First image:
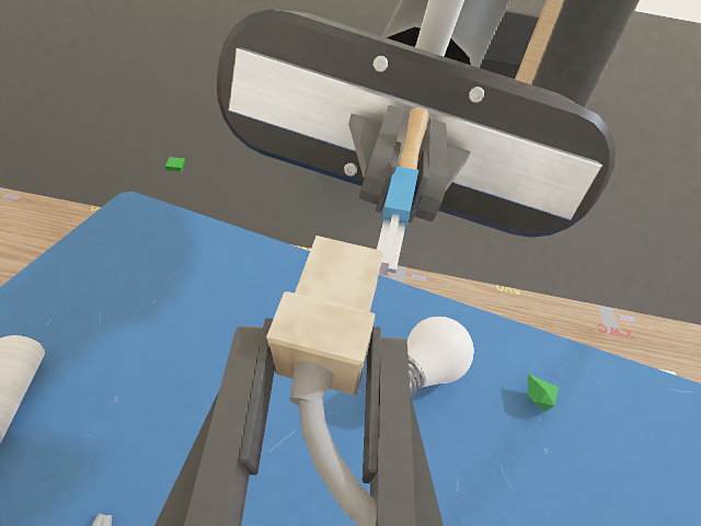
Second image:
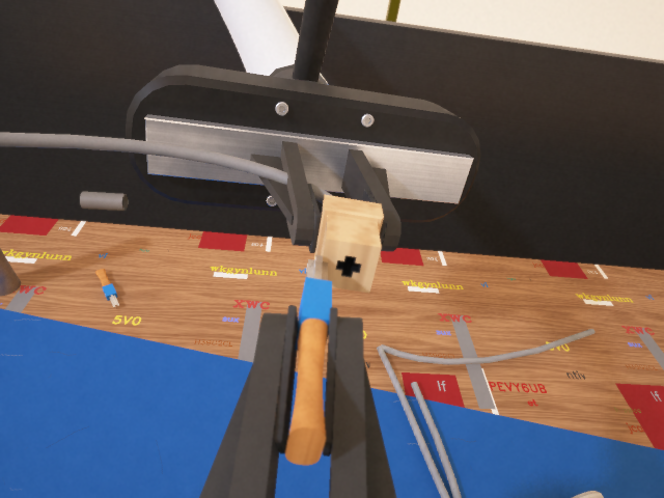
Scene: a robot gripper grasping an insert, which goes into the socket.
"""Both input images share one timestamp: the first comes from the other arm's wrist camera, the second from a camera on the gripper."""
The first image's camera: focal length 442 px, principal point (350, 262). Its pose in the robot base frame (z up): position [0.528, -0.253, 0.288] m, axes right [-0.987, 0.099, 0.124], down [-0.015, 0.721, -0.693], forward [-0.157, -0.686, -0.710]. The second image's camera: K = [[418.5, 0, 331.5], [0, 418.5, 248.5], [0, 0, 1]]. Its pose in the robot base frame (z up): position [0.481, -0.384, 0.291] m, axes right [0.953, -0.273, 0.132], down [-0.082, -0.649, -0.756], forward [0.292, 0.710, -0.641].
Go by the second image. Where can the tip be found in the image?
(317, 263)

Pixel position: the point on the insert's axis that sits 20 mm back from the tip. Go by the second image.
(314, 315)

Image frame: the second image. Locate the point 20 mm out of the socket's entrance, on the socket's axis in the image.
(349, 318)

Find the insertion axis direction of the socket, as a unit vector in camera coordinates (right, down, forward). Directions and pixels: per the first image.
[-0.24, 0.80, -0.55]

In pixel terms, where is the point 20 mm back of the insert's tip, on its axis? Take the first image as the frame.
(400, 199)

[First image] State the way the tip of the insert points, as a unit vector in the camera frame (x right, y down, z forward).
[-0.23, 0.80, -0.56]

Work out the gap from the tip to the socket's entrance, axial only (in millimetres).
1

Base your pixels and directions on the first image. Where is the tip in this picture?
(384, 269)

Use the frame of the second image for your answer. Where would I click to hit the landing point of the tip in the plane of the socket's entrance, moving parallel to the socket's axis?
(317, 262)

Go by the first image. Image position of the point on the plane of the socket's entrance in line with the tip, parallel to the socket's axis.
(383, 271)

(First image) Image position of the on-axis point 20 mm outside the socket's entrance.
(369, 194)

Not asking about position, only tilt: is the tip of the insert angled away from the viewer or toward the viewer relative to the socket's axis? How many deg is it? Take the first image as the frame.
0°

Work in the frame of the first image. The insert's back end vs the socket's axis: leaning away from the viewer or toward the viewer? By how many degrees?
0°

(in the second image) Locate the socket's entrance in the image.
(348, 266)

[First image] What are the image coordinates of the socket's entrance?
(347, 262)

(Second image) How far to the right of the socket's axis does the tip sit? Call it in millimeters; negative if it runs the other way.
-8

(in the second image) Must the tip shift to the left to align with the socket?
No
